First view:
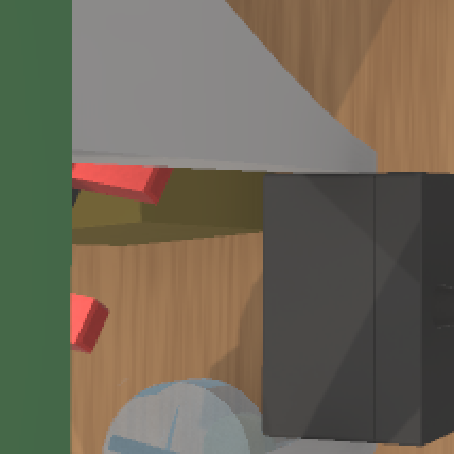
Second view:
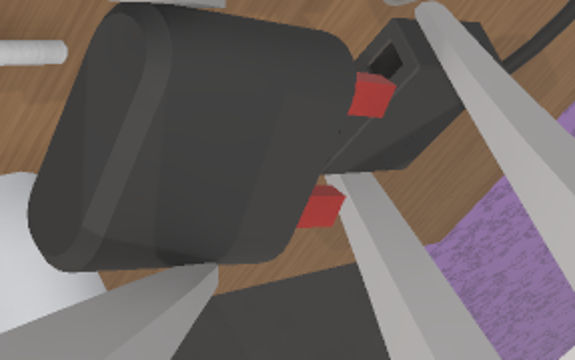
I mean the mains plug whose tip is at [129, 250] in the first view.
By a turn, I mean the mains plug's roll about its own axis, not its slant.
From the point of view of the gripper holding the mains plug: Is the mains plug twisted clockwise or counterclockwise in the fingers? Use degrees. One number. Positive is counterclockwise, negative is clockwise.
-25
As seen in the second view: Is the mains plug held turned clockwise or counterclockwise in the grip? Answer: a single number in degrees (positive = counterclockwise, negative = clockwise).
-25
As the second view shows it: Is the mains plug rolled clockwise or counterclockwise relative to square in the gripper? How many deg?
25° clockwise
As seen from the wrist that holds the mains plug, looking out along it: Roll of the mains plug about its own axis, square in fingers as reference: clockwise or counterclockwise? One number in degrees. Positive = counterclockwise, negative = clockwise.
-25
